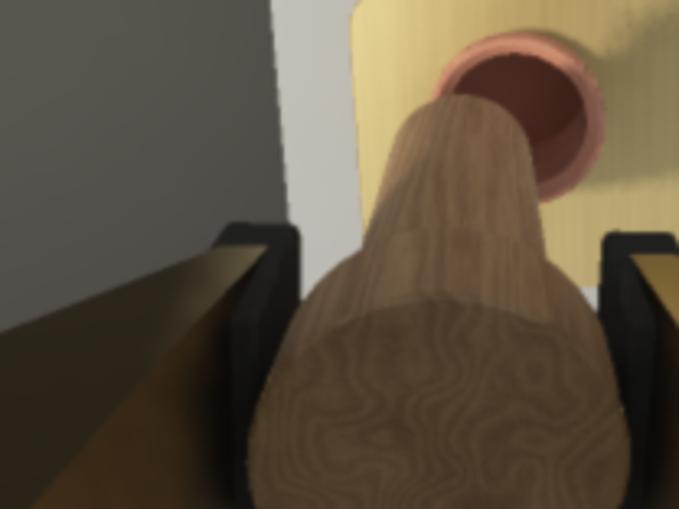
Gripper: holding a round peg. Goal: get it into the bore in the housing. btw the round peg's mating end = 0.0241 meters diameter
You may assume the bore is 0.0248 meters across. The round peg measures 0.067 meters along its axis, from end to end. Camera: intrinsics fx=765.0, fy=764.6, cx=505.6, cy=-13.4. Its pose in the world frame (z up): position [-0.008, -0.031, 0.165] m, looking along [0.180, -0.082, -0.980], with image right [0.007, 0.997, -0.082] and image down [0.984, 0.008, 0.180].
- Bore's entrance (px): (515, 124)
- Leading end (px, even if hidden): (460, 157)
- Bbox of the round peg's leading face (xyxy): [403, 102, 518, 211]
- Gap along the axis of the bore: 2.2 mm
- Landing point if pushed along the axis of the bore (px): (462, 152)
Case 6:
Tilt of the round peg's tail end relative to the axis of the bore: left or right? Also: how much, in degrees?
6.3° right
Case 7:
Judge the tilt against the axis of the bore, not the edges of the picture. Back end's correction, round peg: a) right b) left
b
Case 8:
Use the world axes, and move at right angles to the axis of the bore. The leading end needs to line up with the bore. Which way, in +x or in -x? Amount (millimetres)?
5.4 mm -x
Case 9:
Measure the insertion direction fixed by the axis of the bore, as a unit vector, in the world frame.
[0.00, 0.00, -1.00]
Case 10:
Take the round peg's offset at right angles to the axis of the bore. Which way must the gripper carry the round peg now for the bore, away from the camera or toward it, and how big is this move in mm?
Toward the camera, 7.7 mm.
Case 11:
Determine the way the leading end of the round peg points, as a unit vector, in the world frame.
[0.00, -0.11, -0.99]
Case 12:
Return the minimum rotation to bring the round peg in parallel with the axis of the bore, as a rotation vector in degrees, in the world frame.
[6, 0, 0]
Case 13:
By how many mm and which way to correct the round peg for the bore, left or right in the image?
7.6 mm right
